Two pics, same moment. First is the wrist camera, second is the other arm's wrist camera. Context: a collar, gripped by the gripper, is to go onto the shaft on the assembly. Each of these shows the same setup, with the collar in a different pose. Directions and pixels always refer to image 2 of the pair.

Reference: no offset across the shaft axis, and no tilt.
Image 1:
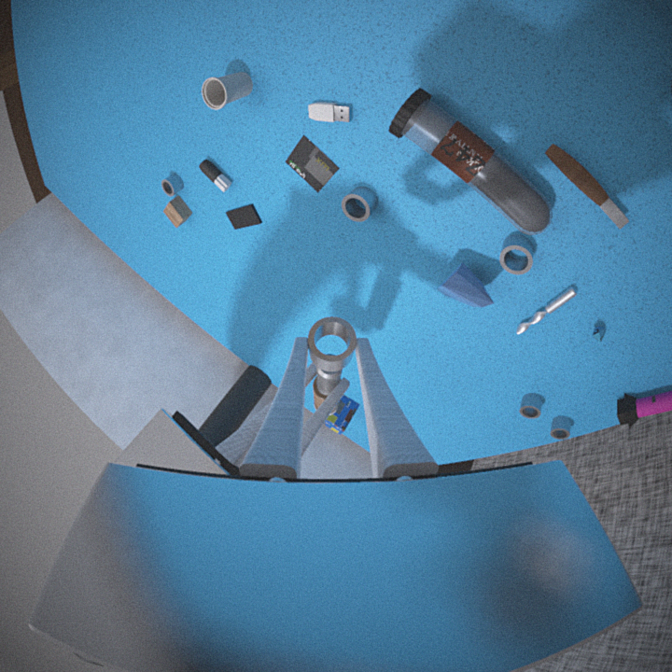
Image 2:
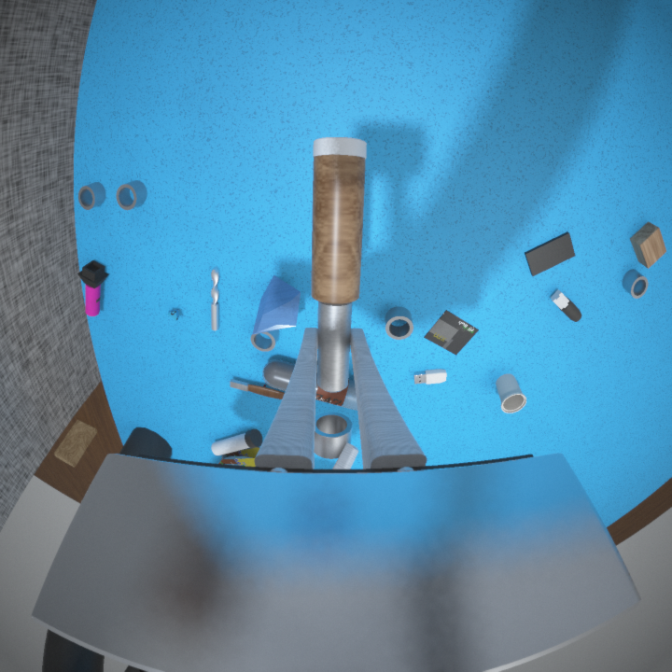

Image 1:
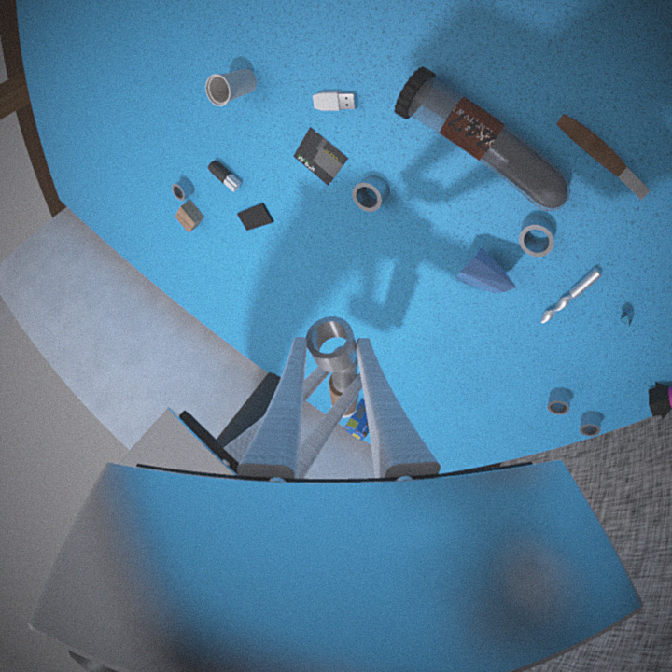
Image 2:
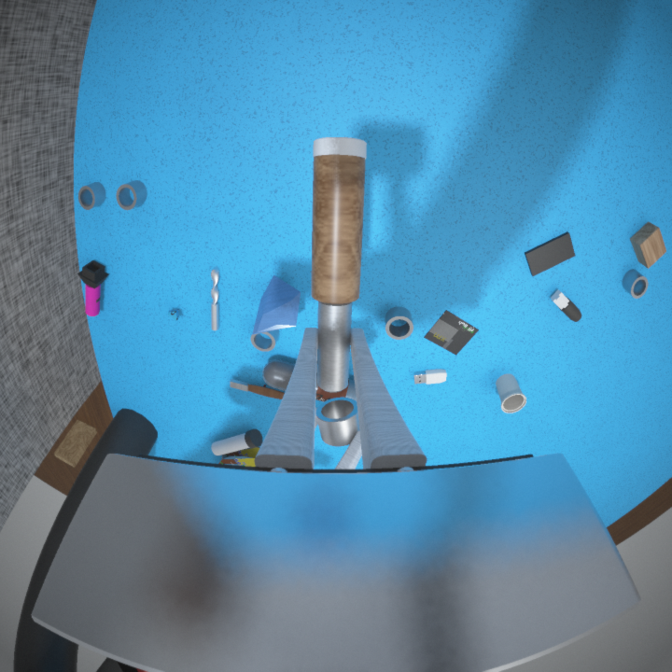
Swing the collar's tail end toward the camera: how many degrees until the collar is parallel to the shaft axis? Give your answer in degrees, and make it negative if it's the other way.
-2

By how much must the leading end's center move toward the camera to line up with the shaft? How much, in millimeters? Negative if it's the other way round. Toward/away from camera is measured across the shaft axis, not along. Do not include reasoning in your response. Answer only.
-4.1

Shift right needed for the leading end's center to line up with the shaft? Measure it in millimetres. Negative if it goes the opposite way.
-3.0
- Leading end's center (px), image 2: (337, 409)
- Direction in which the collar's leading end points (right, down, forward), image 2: [-0.16, -0.92, -0.36]
